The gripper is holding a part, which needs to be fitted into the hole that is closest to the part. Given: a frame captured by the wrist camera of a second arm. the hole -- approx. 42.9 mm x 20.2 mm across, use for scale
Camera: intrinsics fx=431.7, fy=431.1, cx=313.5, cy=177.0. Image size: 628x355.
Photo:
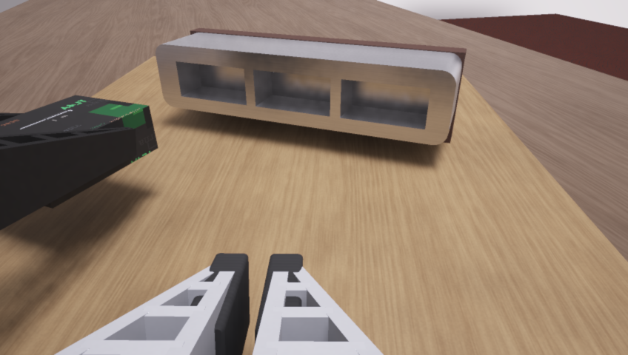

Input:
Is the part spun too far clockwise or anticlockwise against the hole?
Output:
anticlockwise

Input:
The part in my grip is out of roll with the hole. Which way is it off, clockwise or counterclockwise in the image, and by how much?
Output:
Counterclockwise, by 2°.

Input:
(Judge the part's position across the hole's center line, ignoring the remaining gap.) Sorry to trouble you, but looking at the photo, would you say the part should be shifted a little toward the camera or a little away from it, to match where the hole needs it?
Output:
toward

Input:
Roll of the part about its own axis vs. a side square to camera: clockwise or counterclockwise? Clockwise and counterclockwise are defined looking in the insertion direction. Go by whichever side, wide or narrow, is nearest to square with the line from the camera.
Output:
clockwise

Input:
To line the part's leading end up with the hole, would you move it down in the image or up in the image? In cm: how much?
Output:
down, 0.38 cm

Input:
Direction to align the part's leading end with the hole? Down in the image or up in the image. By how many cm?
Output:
down, 0.38 cm

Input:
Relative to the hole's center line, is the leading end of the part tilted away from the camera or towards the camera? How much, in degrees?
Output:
towards, 2°

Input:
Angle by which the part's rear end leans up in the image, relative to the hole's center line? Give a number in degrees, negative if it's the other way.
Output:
1
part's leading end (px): [116, 120]
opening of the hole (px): [211, 83]
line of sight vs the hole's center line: 38°
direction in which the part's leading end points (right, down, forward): [0.40, -0.45, 0.80]
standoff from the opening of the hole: 6.46 cm
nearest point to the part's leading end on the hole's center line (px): [129, 125]
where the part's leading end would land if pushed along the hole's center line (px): [201, 80]
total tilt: 3°
